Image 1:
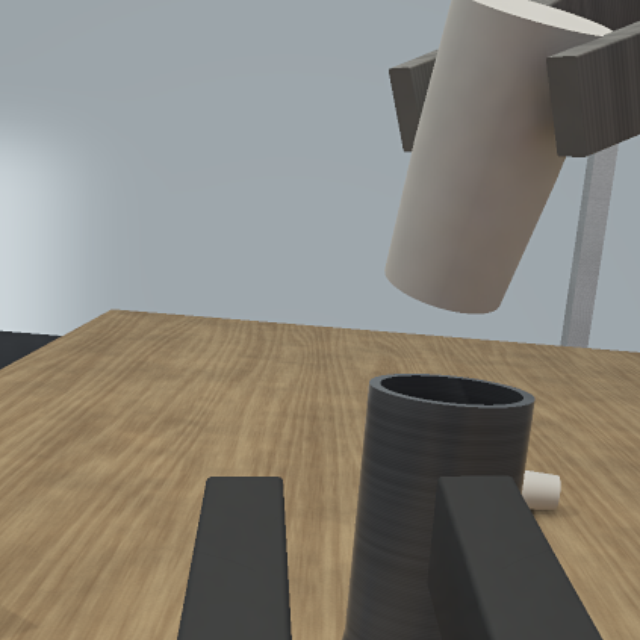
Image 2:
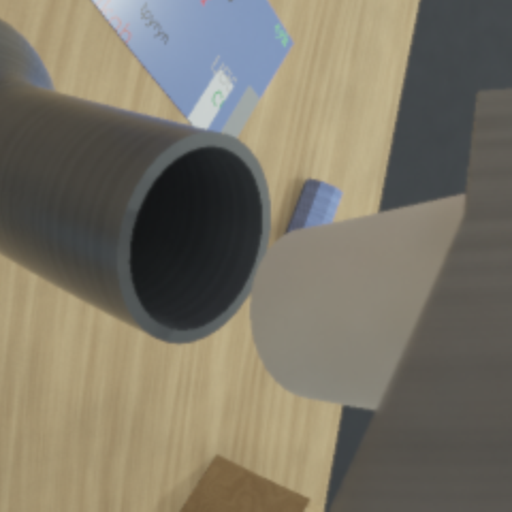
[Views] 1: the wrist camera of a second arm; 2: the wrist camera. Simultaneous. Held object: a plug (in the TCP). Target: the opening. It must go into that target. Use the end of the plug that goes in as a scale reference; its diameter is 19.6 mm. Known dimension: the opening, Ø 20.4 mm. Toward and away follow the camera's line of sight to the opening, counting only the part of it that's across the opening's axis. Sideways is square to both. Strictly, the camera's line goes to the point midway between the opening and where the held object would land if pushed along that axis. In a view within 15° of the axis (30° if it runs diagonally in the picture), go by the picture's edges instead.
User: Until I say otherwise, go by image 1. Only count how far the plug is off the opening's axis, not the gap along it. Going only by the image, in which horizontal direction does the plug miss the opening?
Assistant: Leftward

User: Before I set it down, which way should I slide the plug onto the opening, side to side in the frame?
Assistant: Right

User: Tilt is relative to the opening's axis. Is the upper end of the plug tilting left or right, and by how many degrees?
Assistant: Right, 12 degrees

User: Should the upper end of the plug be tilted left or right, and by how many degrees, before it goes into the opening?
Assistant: Left, 12 degrees

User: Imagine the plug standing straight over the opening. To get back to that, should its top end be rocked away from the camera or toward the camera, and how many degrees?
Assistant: Away from the camera, 16 degrees.

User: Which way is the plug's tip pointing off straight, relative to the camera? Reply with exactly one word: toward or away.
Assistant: away

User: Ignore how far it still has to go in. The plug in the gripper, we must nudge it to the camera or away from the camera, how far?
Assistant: To the camera, 4 mm.

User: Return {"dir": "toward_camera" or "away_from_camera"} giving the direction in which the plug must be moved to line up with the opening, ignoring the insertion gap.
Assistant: {"dir": "toward_camera"}

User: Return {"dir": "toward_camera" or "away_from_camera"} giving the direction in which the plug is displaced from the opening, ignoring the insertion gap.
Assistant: {"dir": "away_from_camera"}
